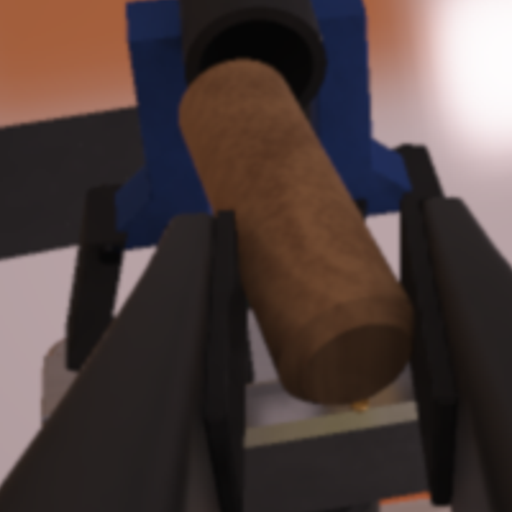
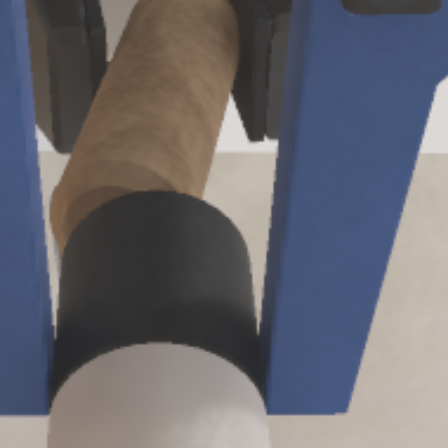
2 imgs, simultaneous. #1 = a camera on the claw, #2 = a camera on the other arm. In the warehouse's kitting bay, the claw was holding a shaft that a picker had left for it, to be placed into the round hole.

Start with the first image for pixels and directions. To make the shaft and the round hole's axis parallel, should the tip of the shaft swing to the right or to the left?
Right
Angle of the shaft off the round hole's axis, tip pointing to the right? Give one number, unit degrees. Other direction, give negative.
-10
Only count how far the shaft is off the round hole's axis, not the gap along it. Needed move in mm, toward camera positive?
2 mm
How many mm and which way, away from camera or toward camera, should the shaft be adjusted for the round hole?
2 mm toward the camera.
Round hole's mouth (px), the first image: [256, 69]
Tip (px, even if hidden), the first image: [231, 102]
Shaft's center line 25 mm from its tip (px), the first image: [282, 208]
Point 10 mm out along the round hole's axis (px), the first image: [263, 108]
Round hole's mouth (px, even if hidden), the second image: [155, 273]
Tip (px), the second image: [116, 235]
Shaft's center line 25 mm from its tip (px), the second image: [154, 126]
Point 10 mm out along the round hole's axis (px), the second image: [154, 224]
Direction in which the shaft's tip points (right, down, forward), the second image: [-0.19, 0.71, -0.68]
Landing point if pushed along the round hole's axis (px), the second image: [116, 257]
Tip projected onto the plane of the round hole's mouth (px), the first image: [229, 85]
